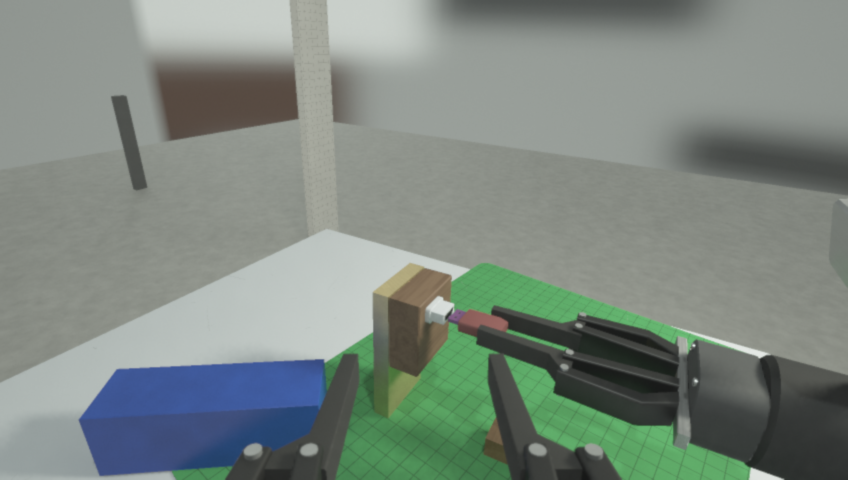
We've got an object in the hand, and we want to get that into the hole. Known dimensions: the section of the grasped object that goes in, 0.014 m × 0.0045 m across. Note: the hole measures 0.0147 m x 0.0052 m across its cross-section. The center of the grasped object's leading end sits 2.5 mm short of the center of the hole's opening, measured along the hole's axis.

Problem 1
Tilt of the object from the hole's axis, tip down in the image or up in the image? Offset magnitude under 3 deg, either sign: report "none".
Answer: none

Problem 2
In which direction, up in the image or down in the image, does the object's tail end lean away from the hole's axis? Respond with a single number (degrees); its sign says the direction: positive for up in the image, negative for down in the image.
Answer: 0

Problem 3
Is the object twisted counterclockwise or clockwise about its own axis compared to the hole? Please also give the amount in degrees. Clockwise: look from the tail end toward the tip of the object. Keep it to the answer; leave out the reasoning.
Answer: 0 deg
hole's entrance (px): (448, 314)
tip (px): (452, 316)
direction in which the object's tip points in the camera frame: [-0.86, -0.20, 0.46]
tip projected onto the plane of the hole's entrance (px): (449, 315)
